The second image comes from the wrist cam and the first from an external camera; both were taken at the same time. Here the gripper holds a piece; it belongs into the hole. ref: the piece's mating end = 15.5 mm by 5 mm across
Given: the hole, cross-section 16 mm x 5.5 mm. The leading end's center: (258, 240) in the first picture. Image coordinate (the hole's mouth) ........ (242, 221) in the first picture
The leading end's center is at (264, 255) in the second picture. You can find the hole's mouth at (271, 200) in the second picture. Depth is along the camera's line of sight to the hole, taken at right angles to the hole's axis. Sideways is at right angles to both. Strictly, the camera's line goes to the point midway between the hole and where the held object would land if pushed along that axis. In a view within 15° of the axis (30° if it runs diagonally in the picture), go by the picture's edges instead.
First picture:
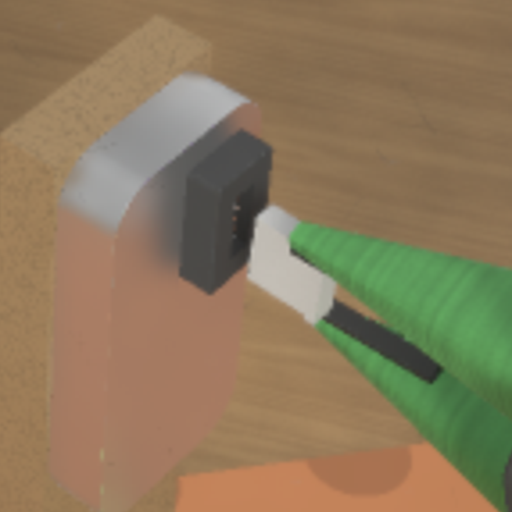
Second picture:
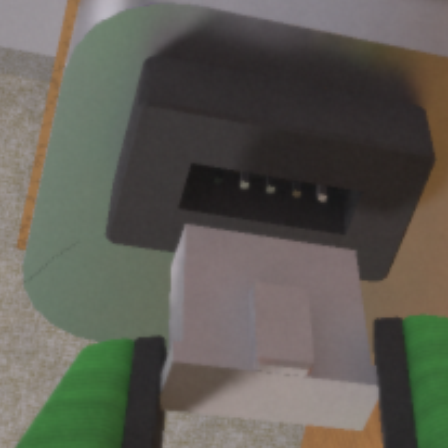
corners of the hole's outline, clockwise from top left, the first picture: (236, 198), (254, 182), (248, 244), (230, 260)
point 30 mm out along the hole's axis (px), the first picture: (379, 304)
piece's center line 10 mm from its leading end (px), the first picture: (303, 269)
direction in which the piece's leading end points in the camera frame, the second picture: [-0.16, -0.54, 0.83]
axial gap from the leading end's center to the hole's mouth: 5.2 mm
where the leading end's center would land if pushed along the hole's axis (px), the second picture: (264, 215)
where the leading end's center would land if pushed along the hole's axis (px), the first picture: (235, 226)

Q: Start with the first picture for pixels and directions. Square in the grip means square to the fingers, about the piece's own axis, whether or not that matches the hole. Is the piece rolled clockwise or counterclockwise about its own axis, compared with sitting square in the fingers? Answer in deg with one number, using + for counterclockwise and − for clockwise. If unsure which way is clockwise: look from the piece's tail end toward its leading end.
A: -19.5

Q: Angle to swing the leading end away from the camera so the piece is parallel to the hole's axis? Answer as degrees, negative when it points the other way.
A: +1.0

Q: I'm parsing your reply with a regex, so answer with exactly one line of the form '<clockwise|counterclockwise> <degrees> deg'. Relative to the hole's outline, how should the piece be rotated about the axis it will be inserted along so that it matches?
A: counterclockwise 1.7 deg

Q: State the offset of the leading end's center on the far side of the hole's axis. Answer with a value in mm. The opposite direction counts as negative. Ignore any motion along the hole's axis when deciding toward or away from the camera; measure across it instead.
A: -1.4

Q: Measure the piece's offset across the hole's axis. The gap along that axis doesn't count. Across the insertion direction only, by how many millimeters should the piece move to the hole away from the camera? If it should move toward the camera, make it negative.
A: +1.4 mm

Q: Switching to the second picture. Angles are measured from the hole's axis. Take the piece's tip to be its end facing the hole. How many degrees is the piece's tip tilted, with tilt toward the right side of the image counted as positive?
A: -1.5°

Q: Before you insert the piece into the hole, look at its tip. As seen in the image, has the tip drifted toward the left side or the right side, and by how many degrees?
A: The left side, 1.5 degrees
